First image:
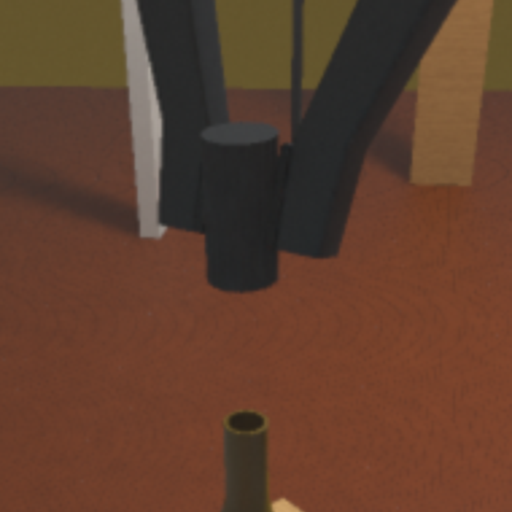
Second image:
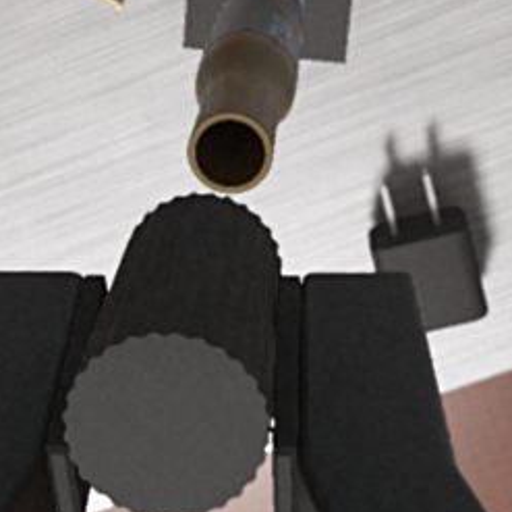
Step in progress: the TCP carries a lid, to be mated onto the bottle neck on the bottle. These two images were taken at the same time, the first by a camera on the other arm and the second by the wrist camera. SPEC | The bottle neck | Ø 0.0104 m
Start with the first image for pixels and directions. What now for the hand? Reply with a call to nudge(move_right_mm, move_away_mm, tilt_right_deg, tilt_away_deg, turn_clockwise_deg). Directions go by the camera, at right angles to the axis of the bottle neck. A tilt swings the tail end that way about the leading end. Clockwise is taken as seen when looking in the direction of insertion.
nudge(0.1, 0.2, 0, 0, 0)
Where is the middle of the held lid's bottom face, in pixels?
x=242, y=277
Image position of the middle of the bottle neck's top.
x=245, y=421
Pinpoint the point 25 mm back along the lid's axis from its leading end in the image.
x=240, y=157
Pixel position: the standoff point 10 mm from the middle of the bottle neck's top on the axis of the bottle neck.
x=245, y=383
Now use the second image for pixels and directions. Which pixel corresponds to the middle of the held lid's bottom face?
x=203, y=267
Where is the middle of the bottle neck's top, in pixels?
x=230, y=153
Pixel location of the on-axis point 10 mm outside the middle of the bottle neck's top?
x=223, y=180
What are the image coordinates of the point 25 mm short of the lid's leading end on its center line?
x=173, y=397
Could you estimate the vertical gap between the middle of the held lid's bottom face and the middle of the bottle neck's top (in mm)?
36 mm
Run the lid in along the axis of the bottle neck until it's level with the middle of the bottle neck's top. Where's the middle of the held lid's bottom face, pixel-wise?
x=230, y=151
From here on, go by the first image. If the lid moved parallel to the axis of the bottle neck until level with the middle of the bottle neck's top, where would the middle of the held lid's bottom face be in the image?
x=245, y=422
